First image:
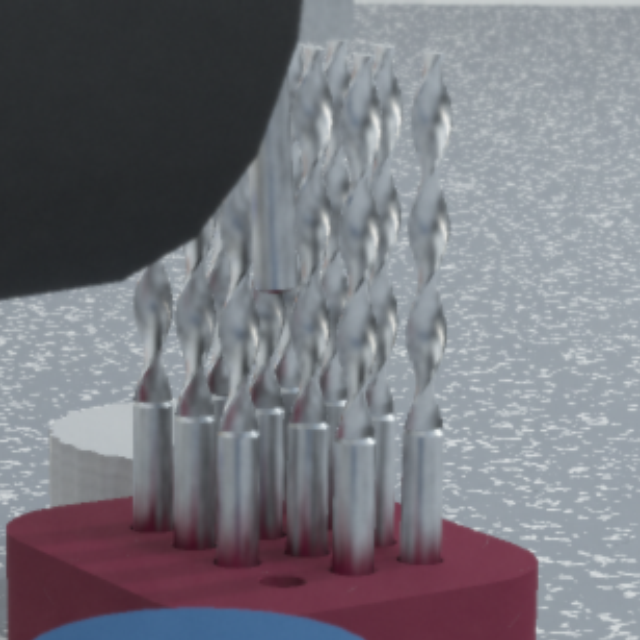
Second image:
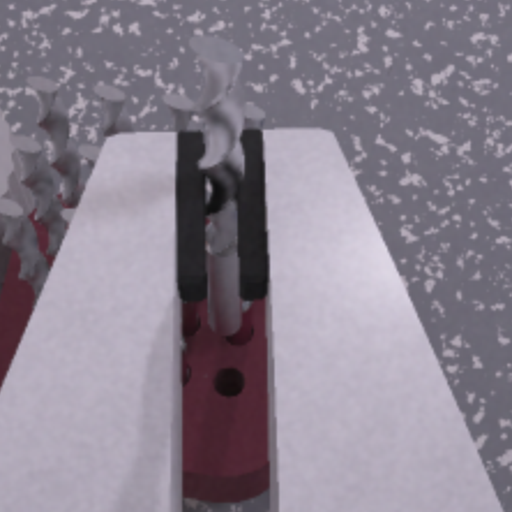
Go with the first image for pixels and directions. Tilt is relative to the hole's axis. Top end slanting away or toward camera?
toward
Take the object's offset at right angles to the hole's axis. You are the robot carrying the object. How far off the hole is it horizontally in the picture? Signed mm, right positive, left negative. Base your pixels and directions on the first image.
-1 mm
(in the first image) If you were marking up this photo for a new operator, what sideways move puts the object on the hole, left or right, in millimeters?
Right, 1 mm
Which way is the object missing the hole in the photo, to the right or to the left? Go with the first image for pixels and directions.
It's missing it to the left.
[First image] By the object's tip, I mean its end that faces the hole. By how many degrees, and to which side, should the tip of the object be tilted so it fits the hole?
3° to the left
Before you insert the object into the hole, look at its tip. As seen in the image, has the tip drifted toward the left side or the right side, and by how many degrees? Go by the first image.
The right side, 3 degrees
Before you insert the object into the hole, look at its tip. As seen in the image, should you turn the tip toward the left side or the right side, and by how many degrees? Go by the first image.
The left side, 3 degrees
